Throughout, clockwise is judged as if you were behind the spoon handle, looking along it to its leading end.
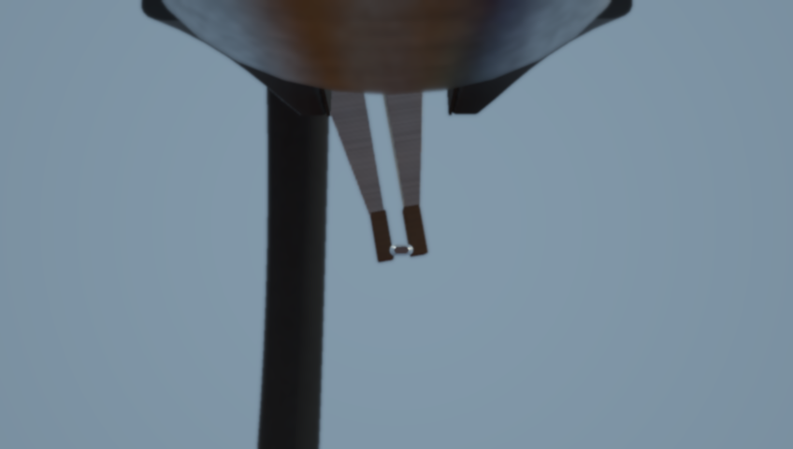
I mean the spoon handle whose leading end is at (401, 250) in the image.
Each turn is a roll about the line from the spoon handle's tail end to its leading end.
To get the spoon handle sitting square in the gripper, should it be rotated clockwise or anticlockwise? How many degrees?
Clockwise, 8 deg
